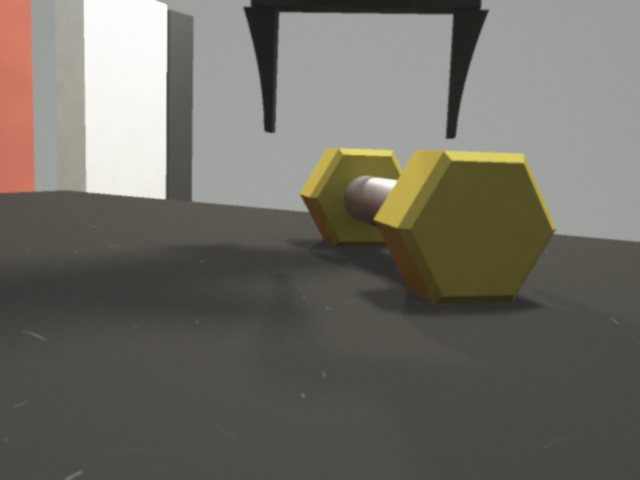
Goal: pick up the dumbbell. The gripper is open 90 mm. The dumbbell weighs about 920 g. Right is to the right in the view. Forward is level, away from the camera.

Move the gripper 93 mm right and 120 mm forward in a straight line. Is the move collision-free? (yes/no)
yes
